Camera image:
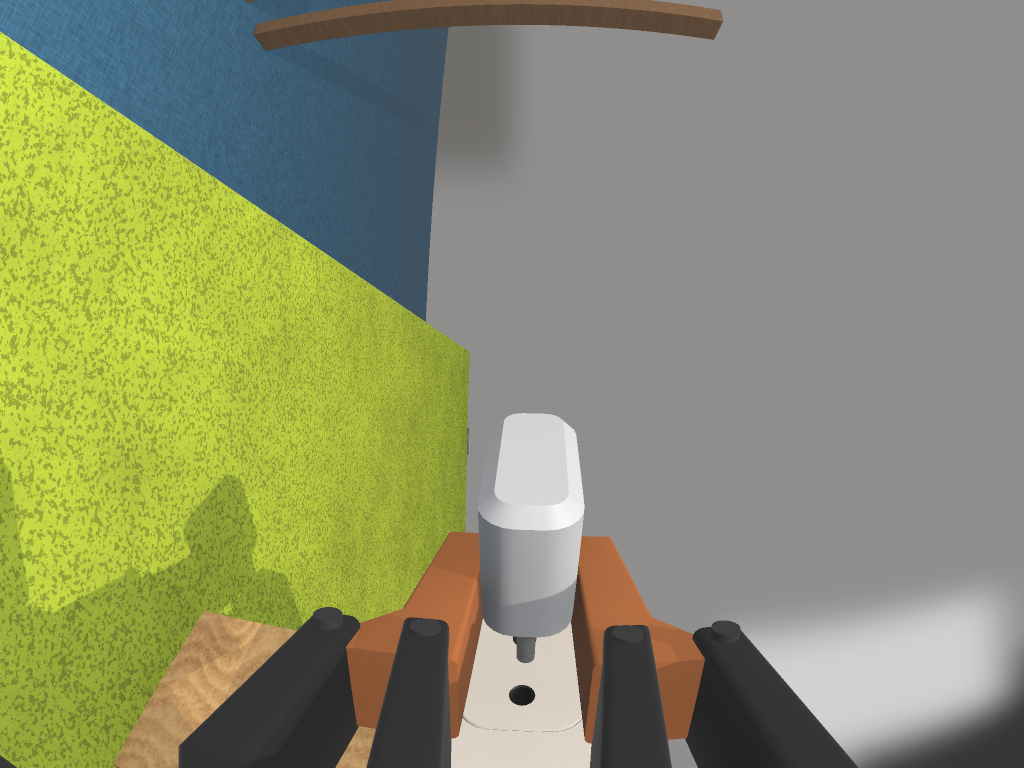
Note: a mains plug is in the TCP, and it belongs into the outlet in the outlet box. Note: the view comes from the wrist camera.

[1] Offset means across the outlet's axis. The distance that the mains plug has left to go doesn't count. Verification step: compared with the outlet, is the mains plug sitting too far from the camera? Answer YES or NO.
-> YES

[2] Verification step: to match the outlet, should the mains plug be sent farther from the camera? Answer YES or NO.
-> NO
